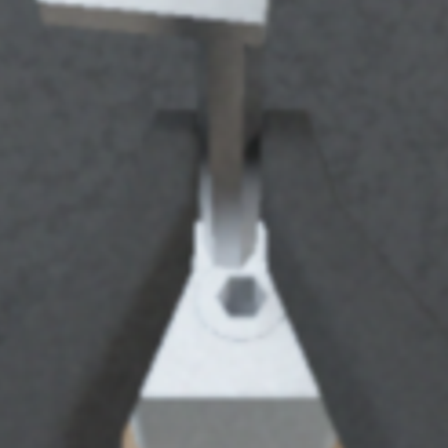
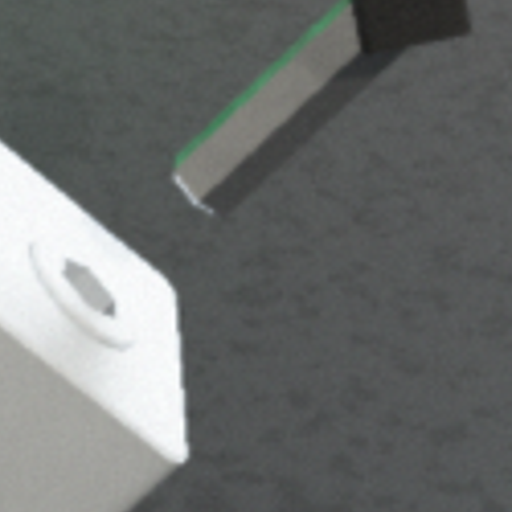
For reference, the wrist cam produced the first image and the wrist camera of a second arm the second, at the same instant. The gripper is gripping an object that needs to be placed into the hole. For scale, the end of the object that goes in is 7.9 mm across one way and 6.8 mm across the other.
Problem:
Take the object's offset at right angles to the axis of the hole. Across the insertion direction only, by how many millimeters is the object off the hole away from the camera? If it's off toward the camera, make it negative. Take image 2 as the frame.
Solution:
+2.0 mm
